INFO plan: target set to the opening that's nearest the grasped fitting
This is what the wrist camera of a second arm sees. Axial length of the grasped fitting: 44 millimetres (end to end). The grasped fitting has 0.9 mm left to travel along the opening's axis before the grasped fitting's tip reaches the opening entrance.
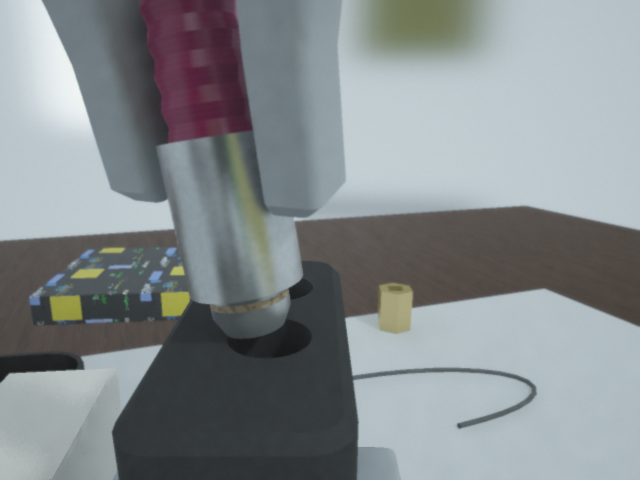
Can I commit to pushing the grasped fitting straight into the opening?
No. Swing the grasped fitting's back end 8° to the right and 5° toward the viewer, pivoting on its tip. Shift the grasped fitting 2.0 mm to the right and 2.0 mm toward the viewer. Then push it straight in.
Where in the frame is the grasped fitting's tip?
(255, 325)
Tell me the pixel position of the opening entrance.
(269, 336)
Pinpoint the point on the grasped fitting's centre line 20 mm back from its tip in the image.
(228, 186)
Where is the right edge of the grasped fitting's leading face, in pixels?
(284, 319)
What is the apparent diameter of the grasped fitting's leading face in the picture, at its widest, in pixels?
61
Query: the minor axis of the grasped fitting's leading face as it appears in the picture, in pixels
22
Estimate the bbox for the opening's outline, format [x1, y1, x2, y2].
[227, 318, 311, 358]
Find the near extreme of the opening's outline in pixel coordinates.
(271, 358)
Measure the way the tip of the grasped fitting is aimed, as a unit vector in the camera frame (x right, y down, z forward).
[0.15, 0.96, 0.23]
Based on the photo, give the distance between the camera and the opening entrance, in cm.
6.9 cm
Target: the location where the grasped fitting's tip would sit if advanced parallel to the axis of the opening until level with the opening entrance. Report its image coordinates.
(255, 331)
